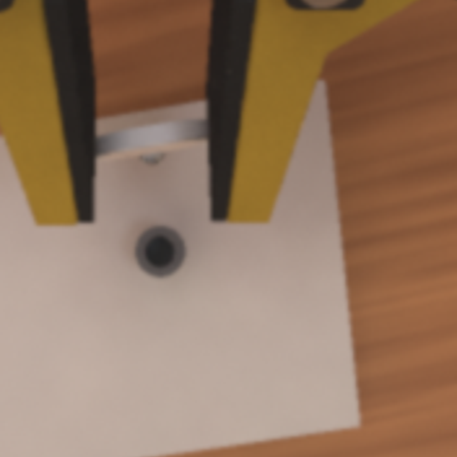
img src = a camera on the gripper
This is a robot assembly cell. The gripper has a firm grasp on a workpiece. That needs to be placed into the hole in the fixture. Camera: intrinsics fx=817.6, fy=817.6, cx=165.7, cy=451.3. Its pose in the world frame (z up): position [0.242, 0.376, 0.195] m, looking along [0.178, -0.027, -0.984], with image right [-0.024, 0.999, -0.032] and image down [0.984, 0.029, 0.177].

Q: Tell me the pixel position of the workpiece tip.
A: (151, 150)
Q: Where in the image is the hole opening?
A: (160, 251)
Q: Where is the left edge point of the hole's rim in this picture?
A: (145, 251)
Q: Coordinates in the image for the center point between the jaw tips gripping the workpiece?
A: (151, 154)
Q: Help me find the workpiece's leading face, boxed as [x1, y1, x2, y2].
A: [138, 136, 165, 165]
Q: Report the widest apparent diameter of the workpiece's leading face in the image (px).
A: 29 px
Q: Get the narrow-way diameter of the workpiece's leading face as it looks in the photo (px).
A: 27 px
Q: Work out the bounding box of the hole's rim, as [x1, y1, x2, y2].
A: [145, 236, 174, 266]
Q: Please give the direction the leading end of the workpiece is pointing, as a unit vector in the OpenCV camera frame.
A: [-0.02, -0.27, 0.96]
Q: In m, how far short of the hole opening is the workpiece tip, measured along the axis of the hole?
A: Can't tell exactly when looking along the axis: about 0.008 to 0.023 m. A look from the side would help.
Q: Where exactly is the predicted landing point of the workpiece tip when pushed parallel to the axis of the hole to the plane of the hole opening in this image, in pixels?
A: (154, 158)
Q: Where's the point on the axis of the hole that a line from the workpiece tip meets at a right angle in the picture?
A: (158, 252)
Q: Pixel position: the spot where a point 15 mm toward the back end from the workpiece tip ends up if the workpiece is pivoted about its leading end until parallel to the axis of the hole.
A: (147, 138)
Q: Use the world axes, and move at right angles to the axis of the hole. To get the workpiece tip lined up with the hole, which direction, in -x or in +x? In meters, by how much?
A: +x, 0.015 m
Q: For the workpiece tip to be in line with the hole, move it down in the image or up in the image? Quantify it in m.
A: Down, 0.015 m
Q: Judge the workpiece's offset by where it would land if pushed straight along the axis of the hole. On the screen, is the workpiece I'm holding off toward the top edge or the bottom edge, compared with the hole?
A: top
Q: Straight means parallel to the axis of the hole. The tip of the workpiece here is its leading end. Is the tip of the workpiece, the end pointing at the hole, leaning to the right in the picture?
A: No
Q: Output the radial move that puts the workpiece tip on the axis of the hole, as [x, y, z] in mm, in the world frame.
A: [14.6, 1.2, -1.1]
